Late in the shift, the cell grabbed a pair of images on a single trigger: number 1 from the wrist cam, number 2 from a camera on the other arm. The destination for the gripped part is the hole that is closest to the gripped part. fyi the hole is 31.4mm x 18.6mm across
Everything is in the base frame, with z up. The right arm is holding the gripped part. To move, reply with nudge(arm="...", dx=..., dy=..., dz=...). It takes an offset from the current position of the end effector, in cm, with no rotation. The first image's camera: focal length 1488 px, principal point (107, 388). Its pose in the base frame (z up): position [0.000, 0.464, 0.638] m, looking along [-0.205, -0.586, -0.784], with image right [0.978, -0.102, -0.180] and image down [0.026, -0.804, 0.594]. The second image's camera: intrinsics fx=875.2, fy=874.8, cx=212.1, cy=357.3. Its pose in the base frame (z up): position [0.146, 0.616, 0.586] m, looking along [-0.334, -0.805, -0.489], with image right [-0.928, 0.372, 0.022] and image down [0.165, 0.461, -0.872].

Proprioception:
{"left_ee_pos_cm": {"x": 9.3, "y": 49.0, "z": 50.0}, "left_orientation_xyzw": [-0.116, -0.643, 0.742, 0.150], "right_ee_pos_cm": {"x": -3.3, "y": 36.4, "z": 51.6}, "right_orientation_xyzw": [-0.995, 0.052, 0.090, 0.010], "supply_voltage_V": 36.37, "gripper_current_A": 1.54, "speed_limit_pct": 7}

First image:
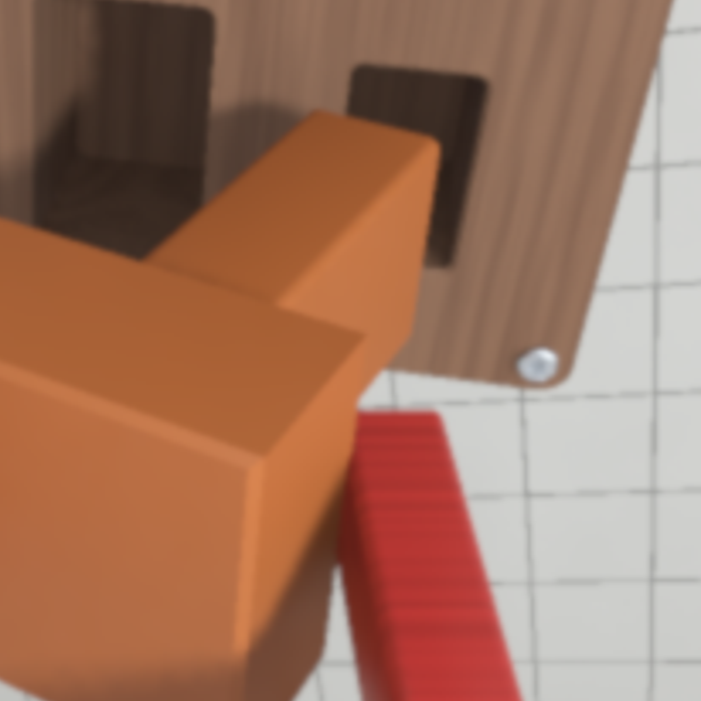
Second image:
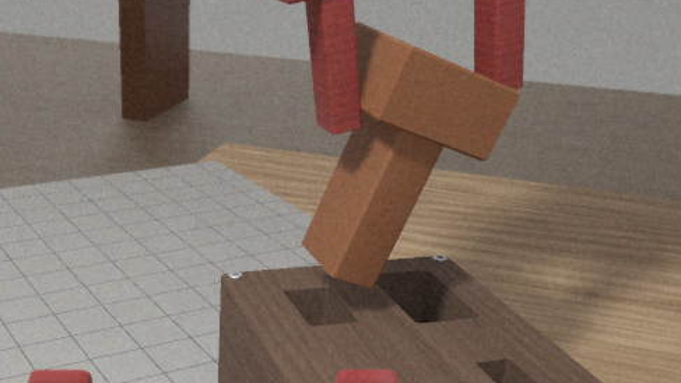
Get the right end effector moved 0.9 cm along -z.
nudge(arm="right", dx=0.0, dy=0.0, dz=-0.9)
